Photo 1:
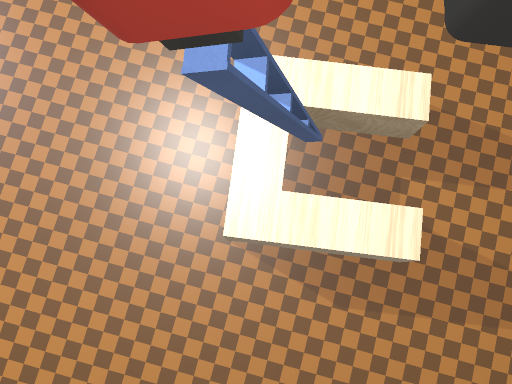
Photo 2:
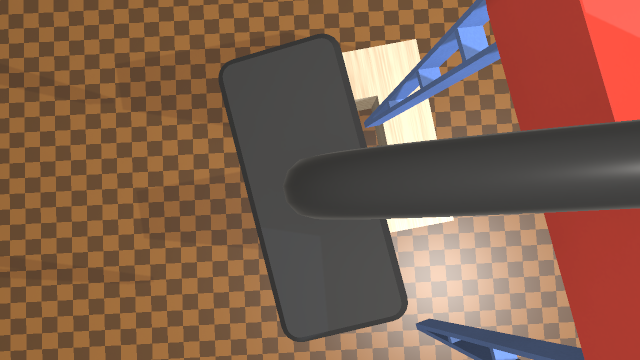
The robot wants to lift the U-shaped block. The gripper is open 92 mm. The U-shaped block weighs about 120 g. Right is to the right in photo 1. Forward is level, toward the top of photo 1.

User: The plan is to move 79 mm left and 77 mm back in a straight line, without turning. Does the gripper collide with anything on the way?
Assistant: No.
